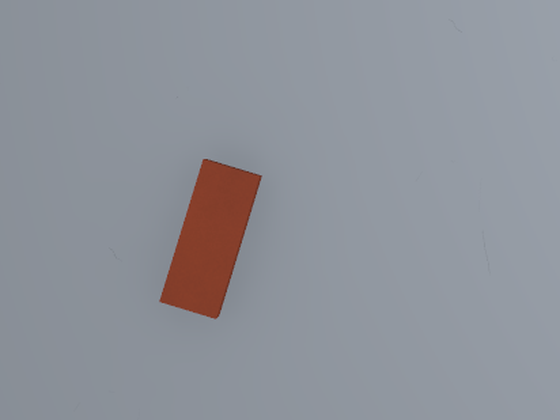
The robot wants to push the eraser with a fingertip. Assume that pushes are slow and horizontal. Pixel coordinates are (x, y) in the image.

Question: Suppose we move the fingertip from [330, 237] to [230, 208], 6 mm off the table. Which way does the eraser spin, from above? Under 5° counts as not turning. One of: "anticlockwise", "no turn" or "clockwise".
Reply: anticlockwise
